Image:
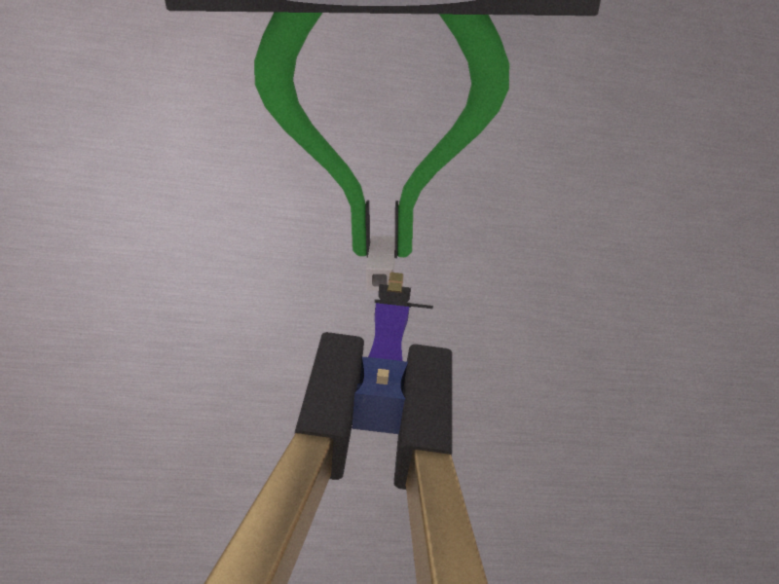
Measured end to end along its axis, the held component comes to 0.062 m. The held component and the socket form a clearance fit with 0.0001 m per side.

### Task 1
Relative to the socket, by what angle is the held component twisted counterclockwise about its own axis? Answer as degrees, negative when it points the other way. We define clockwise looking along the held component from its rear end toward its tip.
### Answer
-5

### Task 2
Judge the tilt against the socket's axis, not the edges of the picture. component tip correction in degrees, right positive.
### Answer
-2

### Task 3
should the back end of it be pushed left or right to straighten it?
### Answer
right

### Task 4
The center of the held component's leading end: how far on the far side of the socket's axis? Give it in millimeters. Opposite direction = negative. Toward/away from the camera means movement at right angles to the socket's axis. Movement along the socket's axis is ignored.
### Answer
-2.1

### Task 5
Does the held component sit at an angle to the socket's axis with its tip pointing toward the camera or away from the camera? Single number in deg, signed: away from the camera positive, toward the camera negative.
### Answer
1

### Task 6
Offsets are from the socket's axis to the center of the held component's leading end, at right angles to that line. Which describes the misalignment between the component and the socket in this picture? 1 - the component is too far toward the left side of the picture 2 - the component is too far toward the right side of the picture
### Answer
2

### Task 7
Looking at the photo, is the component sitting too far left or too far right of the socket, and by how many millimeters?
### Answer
Too far right, 5.2 mm

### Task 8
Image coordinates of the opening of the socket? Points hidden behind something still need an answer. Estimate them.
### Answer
[379, 280]

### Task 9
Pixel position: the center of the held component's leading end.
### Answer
[396, 278]

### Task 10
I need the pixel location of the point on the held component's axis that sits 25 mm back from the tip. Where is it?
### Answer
[390, 322]

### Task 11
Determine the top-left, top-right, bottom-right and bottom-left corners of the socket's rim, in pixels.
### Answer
[372, 273], [386, 274], [386, 286], [372, 286]

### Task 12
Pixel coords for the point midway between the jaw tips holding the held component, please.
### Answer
[384, 362]

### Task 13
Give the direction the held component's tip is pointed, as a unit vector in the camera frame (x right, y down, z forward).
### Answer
[0.07, -0.50, 0.86]

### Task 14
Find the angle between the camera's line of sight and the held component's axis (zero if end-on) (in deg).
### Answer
29°

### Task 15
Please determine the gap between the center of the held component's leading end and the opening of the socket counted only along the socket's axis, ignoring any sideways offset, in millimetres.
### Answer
1.4 mm

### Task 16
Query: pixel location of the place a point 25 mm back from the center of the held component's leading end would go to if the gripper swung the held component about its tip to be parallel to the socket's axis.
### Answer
[392, 324]

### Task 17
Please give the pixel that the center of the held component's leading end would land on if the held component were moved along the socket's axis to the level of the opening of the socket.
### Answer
[396, 276]
